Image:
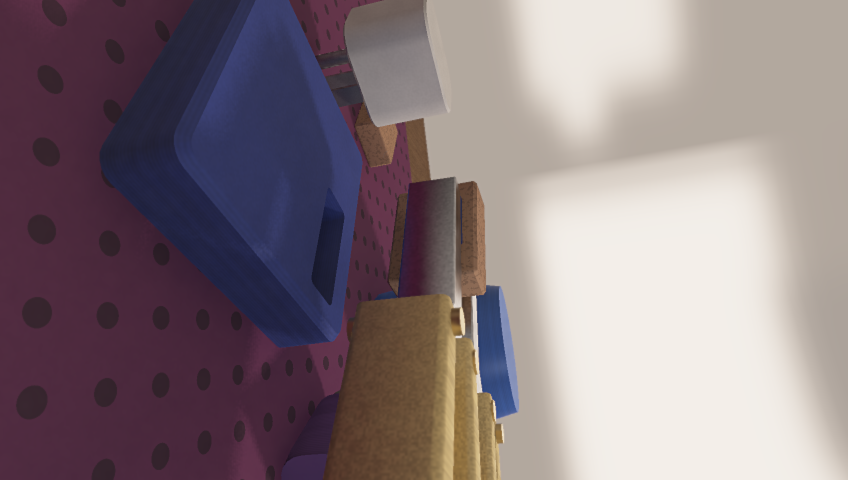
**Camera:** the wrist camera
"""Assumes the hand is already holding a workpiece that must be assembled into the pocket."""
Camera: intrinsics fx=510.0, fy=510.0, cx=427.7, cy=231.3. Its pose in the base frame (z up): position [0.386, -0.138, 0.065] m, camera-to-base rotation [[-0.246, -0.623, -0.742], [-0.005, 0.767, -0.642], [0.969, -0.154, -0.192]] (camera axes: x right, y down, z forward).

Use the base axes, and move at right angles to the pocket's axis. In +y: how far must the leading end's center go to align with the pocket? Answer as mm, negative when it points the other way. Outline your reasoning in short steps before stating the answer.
Move down in the image ≈ -3.6 mm, along [-0.65, 0.76, 0.00]
Move away from the camera ≈ -6.9 mm, along [-0.76, -0.65, 0.00]
y: -3.6 × 0.76 + -6.9 × -0.65 = 1.7 mm
Answer: 1.7
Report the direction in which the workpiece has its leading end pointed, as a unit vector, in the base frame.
[-0.06, -0.05, -1.00]
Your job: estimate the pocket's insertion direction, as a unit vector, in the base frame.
[0.00, 0.00, -1.00]
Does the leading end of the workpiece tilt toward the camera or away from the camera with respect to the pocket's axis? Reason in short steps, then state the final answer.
If it were straight, the workpiece would be seen about 75° from end-on
It's seen about 71° from end-on
Its back end leans 75 - 71 = 4° toward the camera, so its leading end points away from the camera
Answer: Away
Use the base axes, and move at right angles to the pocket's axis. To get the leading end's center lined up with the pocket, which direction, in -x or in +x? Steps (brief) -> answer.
Move down in the image ≈ -3.6 mm, along [-0.65, 0.76, 0.00]
Move away from the camera ≈ -6.9 mm, along [-0.76, -0.65, 0.00]
x: -3.6 × -0.65 + -6.9 × -0.76 = 7.6 mm
Answer: +x
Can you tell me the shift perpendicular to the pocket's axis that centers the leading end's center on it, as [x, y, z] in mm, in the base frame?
[7.5, 1.7, 0.0]
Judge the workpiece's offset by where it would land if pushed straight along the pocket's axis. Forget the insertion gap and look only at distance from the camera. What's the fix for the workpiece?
Move it toward the camera.
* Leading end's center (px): (398, 247)
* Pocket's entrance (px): (329, 244)
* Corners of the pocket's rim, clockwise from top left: (328, 185), (344, 214), (331, 307), (310, 280)
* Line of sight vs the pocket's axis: 68°
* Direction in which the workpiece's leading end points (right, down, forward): [-0.95, 0.15, 0.27]
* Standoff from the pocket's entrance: 15.9 mm
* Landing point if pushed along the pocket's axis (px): (341, 256)
